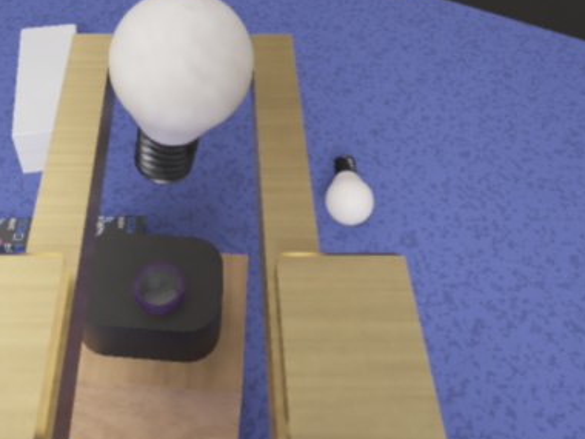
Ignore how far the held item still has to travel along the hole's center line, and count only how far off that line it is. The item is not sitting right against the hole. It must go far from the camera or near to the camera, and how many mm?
Far from the camera, by 18.1 mm.
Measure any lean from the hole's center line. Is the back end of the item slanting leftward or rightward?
It slants rightward.
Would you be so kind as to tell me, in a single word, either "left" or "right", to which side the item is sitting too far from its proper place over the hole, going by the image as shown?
right
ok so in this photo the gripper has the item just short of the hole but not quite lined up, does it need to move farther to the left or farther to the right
farther to the left
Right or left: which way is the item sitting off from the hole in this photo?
right
